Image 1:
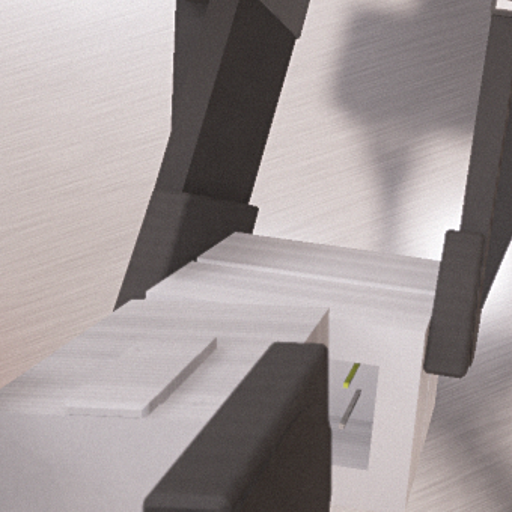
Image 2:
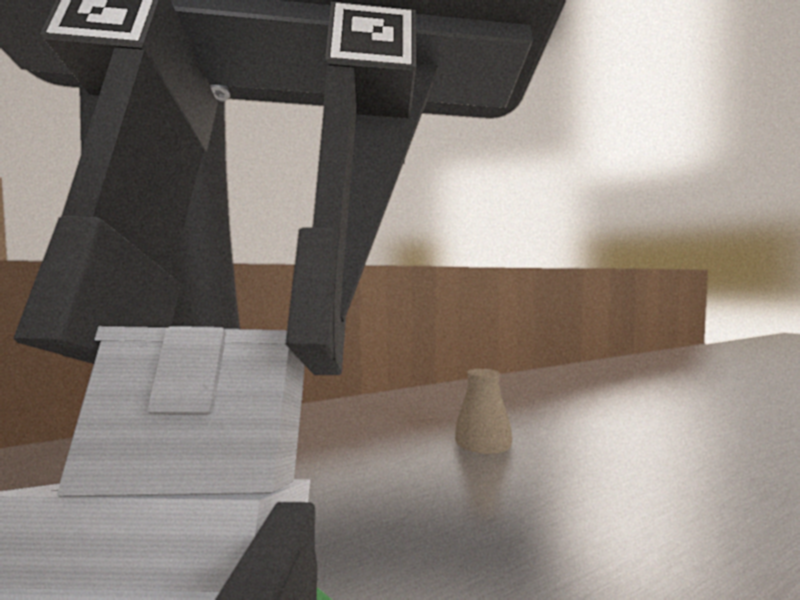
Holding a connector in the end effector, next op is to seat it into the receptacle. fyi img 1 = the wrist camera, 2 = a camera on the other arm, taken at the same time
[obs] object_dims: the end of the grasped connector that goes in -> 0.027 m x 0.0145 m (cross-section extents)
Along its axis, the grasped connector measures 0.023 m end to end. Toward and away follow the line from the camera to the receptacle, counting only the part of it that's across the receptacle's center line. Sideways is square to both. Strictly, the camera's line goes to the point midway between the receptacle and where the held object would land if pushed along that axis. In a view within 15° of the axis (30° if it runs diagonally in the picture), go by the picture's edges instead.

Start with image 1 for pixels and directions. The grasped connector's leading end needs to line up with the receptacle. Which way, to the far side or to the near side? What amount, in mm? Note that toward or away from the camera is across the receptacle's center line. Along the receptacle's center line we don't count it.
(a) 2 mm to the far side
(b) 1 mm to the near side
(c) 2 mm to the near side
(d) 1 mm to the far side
a
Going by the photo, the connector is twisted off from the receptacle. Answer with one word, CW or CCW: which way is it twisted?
CCW
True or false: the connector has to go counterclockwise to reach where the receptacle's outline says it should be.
False.
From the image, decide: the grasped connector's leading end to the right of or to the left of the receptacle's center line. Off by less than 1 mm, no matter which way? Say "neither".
Left
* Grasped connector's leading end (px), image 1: (231, 353)
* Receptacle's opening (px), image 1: (275, 403)
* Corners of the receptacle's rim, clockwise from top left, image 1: (182, 337), (379, 366), (367, 470), (173, 440)
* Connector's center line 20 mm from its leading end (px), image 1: (125, 469)
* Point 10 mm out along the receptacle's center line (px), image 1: (235, 459)
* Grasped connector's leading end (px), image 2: (191, 489)
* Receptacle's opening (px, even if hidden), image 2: (173, 486)
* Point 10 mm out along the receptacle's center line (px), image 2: (186, 422)
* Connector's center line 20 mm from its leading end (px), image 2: (215, 356)
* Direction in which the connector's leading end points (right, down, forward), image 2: [0.00, 0.94, -0.34]
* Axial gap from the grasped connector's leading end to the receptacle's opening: 0 mm
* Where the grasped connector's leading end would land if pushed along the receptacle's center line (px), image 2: (191, 491)
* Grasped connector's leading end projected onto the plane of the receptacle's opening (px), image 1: (233, 352)
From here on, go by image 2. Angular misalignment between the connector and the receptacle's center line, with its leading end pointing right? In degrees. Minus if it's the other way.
1
